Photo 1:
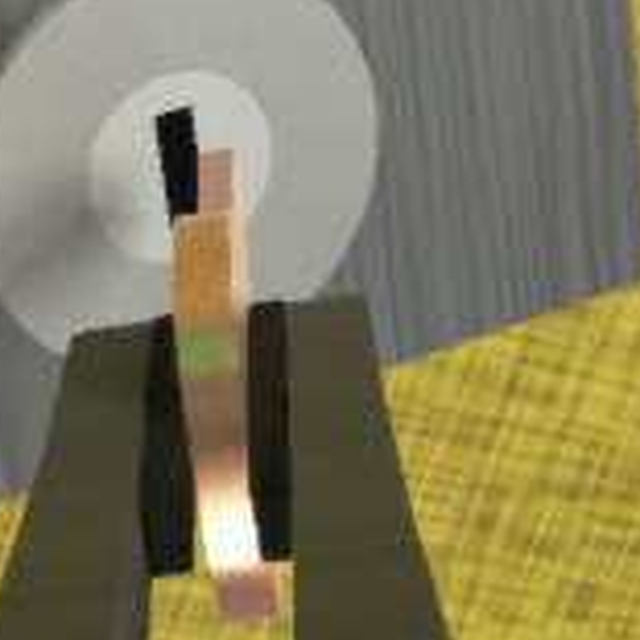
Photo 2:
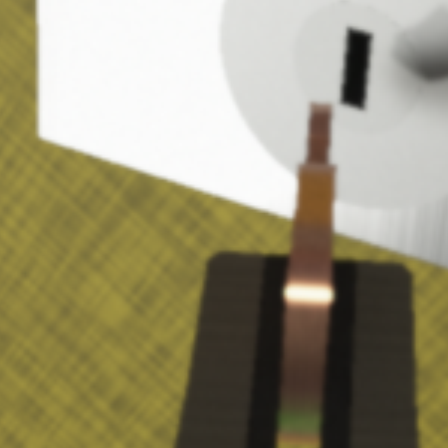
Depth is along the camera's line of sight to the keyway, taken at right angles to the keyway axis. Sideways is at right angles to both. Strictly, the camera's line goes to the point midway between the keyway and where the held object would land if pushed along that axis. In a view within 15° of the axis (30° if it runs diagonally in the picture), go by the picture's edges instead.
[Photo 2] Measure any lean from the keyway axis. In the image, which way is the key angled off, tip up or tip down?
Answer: Tip up
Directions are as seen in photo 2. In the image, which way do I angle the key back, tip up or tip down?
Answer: Tip down
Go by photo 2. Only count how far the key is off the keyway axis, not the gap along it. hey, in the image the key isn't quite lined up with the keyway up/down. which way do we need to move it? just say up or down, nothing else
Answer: up
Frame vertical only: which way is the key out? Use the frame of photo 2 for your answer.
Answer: Toward the bottom
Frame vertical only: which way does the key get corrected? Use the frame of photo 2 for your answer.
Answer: Toward the top
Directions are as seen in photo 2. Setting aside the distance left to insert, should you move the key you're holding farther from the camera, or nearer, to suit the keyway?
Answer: Nearer
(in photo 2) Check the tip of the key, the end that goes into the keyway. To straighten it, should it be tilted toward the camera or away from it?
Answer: Toward the camera
